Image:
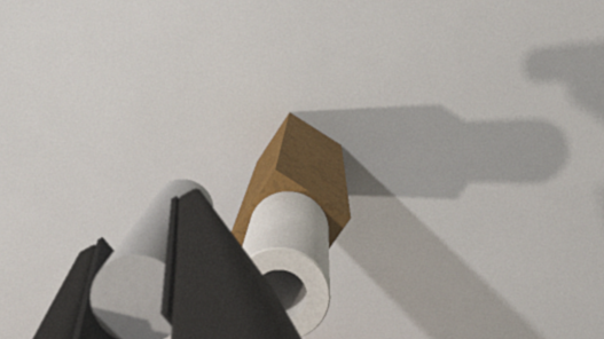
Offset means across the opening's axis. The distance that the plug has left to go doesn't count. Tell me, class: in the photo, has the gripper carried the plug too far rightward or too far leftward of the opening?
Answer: It has carried it too far leftward.

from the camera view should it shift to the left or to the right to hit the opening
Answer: to the right

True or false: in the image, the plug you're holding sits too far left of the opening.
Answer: True

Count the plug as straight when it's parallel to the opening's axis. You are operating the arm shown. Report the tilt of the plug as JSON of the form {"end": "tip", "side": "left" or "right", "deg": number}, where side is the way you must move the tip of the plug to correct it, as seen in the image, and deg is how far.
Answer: {"end": "tip", "side": "right", "deg": 2}

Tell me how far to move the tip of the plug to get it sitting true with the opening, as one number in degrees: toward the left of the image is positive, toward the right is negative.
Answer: -2°

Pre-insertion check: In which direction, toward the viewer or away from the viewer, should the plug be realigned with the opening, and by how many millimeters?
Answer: Away from the viewer, 22.7 mm
